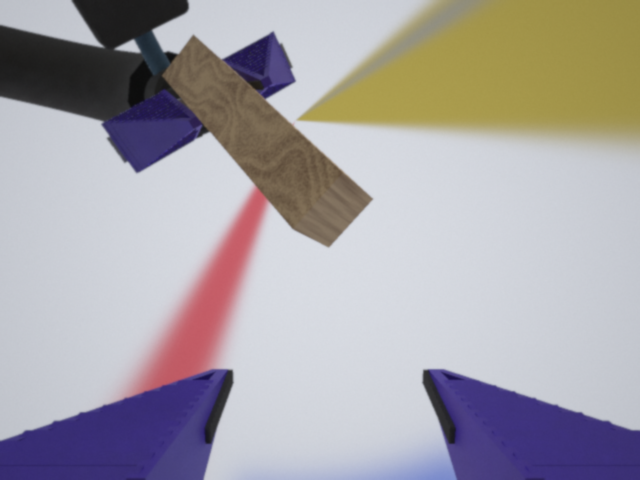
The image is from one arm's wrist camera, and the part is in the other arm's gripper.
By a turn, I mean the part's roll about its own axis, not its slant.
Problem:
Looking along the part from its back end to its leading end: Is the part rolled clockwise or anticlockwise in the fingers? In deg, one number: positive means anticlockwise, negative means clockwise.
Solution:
-26
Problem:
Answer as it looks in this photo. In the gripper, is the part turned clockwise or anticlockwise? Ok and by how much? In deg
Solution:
26° anticlockwise
